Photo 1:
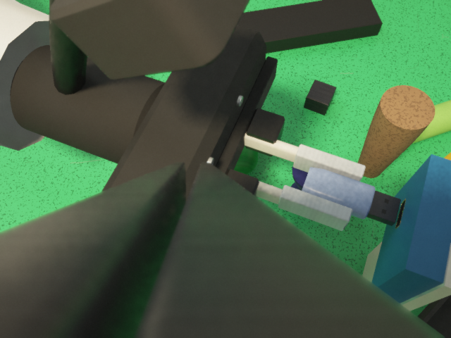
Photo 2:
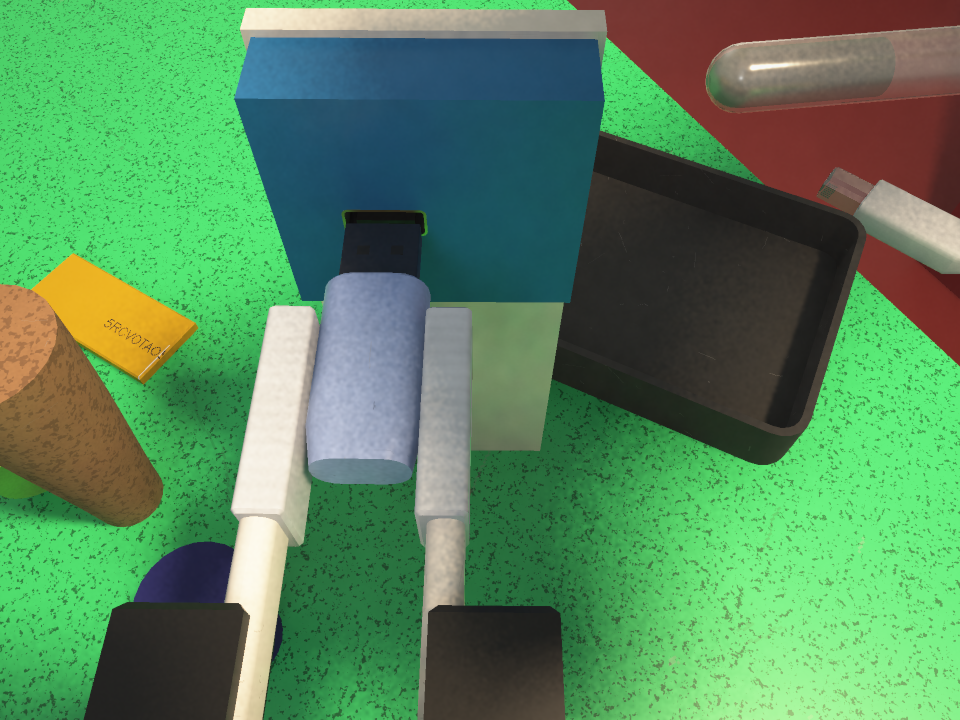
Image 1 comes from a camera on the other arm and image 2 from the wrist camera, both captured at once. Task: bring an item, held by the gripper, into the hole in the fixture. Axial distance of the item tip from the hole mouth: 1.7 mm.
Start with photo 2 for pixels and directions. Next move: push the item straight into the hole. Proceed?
Yes. It's lined up and straight, so push it straight in.
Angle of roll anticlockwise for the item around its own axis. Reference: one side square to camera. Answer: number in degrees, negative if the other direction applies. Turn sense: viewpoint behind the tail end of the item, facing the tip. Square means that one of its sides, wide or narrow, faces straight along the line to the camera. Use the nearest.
10
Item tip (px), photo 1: [396, 212]
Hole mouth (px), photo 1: [400, 213]
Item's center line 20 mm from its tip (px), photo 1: [352, 197]
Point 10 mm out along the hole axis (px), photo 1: [378, 206]
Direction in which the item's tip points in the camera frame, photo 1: [0.92, 0.33, -0.19]
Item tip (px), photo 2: [384, 231]
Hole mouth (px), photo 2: [385, 223]
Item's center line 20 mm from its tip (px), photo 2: [374, 334]
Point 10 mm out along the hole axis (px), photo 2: [380, 271]
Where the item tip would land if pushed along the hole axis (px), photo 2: [385, 223]
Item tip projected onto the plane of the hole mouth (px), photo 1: [400, 214]
